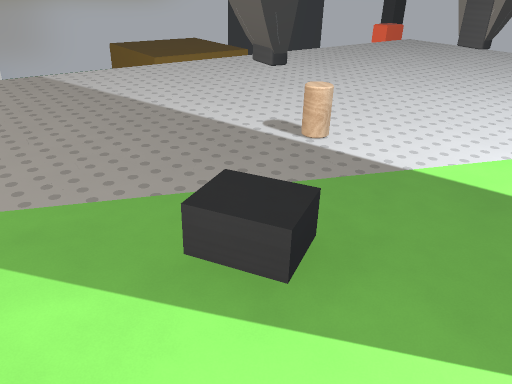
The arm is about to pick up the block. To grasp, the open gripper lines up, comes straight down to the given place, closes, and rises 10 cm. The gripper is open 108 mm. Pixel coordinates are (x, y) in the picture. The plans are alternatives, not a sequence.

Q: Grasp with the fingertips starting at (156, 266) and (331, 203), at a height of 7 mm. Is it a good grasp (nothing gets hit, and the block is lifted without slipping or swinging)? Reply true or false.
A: true

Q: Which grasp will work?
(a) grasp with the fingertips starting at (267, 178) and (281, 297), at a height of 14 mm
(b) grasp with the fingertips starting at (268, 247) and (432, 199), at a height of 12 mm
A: (a)

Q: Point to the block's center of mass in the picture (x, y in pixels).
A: (253, 220)

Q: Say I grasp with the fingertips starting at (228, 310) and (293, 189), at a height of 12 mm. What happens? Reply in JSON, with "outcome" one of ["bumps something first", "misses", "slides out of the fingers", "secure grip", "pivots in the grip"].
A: {"outcome": "secure grip"}

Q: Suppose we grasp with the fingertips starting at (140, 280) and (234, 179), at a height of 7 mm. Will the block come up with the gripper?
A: Yes.

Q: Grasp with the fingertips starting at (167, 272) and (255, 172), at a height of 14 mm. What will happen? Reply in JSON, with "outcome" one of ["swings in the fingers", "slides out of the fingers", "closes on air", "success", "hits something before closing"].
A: {"outcome": "success"}

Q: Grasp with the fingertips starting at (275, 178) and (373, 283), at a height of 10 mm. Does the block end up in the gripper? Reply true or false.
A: false

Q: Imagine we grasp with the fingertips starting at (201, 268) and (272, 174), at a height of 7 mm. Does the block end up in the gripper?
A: Yes
